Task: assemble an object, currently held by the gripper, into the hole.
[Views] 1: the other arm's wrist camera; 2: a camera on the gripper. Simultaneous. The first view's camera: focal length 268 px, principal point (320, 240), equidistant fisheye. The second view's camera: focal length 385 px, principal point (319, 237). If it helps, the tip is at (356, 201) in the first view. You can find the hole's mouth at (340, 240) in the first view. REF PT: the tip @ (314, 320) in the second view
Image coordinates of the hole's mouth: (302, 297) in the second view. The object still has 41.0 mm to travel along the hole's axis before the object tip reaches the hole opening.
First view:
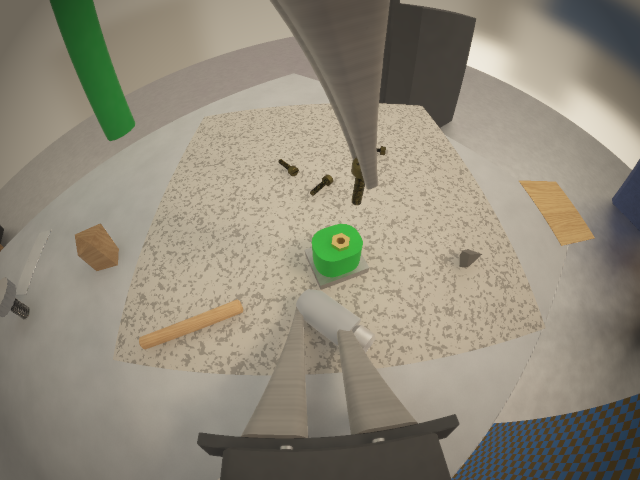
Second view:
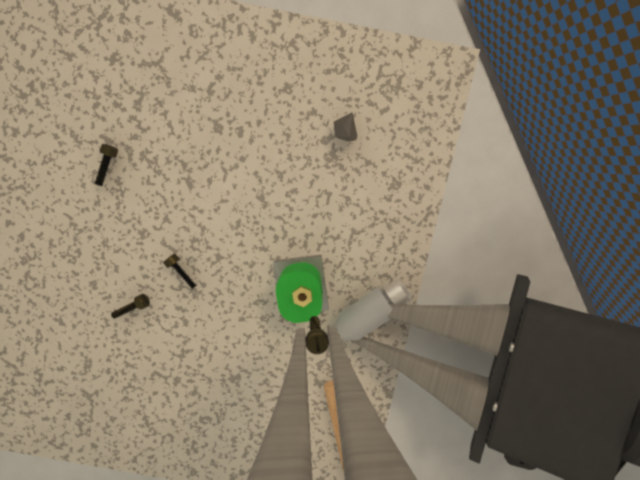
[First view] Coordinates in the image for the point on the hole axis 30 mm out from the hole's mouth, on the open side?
(343, 206)
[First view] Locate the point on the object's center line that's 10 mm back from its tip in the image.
(359, 187)
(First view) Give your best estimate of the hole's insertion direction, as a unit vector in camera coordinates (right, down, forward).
[0.02, 0.60, 0.80]
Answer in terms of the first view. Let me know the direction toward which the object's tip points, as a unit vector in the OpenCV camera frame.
[-0.02, 0.54, 0.84]
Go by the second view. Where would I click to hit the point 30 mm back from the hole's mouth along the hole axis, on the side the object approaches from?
(298, 318)
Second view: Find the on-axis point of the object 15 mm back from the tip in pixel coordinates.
(316, 334)
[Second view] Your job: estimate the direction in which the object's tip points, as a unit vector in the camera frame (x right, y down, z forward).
[-0.06, -0.17, 0.98]
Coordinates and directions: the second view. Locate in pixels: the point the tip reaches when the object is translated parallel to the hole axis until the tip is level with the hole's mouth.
(316, 291)
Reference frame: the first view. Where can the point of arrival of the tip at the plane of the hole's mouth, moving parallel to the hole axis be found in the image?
(350, 250)
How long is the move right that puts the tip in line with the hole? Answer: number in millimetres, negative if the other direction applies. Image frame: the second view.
-8
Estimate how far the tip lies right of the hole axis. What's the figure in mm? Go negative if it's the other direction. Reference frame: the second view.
8
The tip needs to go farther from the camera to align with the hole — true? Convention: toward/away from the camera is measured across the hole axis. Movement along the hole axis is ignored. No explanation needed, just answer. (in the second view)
Yes
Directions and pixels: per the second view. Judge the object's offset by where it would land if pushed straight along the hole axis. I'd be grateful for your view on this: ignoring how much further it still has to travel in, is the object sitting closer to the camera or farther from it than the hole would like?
closer
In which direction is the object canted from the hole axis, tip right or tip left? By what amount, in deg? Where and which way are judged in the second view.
4.6° left
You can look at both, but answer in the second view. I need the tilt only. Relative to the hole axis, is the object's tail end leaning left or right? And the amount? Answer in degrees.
4.6° right
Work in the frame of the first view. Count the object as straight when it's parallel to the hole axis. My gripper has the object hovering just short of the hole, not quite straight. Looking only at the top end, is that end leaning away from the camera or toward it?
Toward the camera.
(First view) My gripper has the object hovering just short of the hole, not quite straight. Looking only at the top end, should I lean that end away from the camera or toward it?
Away from the camera.
